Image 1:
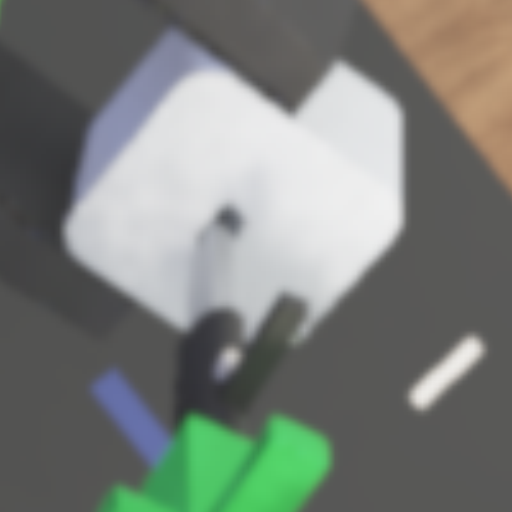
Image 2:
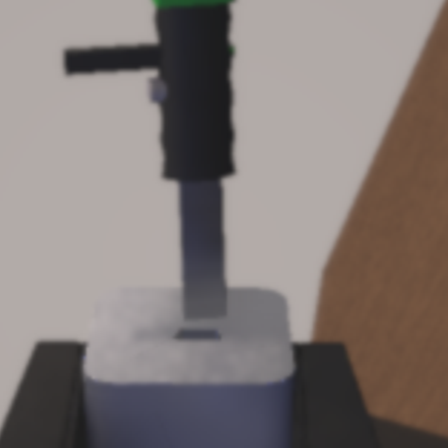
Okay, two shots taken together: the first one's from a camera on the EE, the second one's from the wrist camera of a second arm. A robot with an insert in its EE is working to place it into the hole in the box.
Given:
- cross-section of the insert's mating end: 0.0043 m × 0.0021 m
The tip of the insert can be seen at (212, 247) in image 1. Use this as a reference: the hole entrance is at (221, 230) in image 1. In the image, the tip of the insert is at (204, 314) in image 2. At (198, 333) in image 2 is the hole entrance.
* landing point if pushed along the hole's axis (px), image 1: (214, 233)
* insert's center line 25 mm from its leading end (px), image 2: (194, 63)
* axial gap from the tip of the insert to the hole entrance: 2 mm
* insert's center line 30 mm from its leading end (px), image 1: (208, 468)
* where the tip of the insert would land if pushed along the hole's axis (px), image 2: (204, 334)
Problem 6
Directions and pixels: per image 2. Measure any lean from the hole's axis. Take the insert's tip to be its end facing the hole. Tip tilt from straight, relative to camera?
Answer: 3° toward the camera.
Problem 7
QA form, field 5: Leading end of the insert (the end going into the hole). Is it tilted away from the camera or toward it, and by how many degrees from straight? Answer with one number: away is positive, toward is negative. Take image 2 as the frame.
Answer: -3°
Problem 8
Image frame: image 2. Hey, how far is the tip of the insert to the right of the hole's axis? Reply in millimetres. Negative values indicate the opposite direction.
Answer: 1
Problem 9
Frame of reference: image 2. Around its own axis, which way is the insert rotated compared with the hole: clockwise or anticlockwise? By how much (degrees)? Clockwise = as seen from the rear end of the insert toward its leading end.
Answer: anticlockwise, 8°
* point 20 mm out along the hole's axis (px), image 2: (198, 140)
